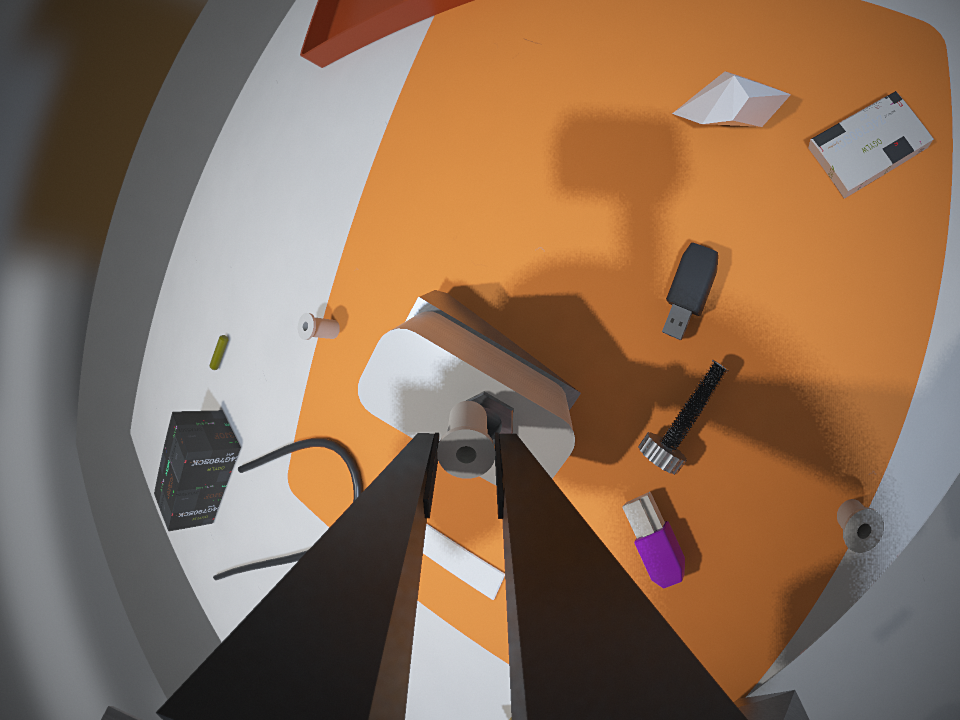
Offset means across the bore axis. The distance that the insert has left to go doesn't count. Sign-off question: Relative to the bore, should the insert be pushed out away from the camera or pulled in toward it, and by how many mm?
Out away from the camera, 3.6 mm
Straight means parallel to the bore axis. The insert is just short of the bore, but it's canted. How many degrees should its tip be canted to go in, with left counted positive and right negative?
-8°
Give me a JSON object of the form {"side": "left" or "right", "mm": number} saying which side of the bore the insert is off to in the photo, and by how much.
{"side": "left", "mm": 5.5}
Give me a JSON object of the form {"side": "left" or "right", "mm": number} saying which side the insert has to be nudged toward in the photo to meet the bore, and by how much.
{"side": "right", "mm": 5.5}
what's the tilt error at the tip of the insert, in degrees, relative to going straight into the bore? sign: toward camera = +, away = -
+4°
